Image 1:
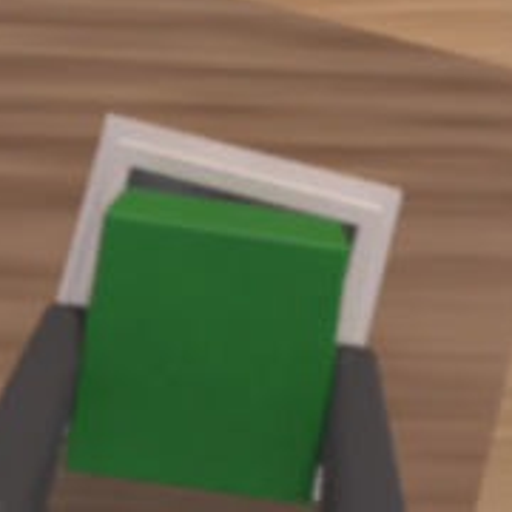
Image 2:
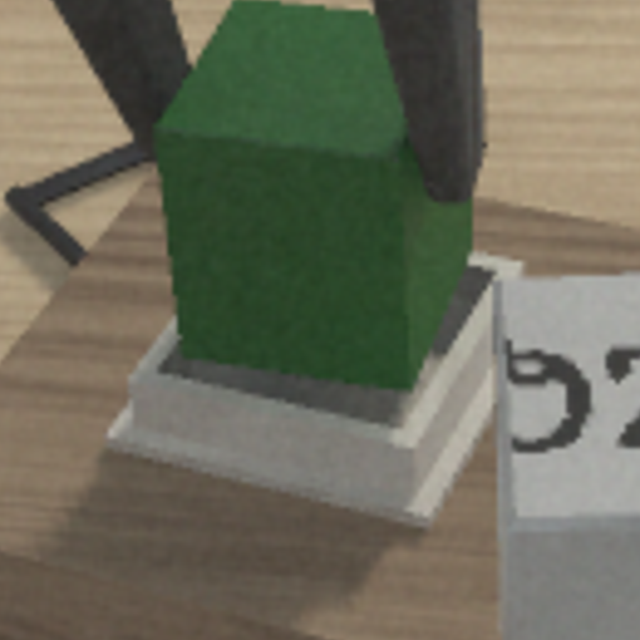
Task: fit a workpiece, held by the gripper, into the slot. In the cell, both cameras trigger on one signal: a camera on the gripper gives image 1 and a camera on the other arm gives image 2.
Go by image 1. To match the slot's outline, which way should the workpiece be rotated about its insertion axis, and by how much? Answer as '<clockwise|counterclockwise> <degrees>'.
clockwise 6
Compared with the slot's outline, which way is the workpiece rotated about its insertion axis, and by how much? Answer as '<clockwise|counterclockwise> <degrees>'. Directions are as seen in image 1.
counterclockwise 6
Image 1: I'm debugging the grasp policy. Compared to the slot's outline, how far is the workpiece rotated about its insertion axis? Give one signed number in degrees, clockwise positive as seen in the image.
-6°
